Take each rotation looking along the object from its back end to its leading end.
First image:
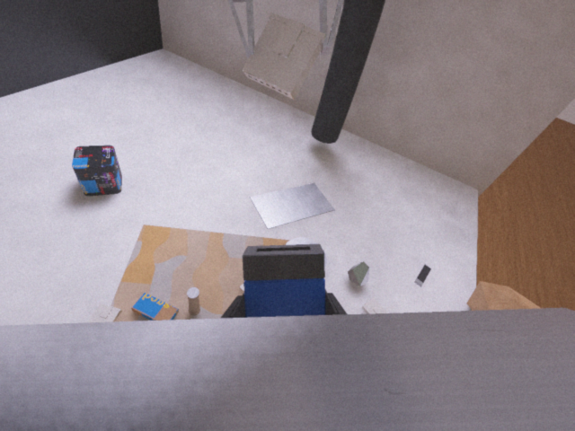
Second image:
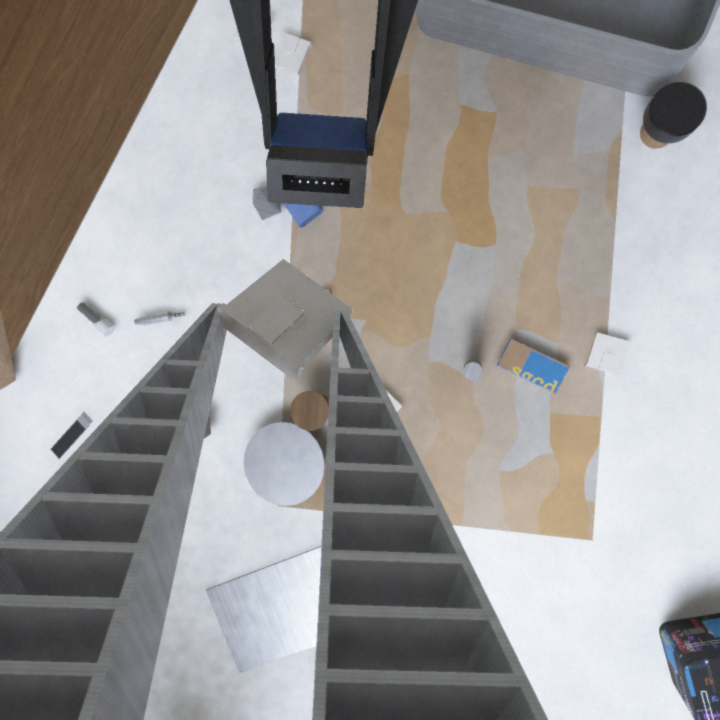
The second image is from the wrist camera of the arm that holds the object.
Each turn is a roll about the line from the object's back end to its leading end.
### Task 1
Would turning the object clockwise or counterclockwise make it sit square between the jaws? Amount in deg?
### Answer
counterclockwise, 15.5°
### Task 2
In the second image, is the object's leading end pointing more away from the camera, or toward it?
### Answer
away
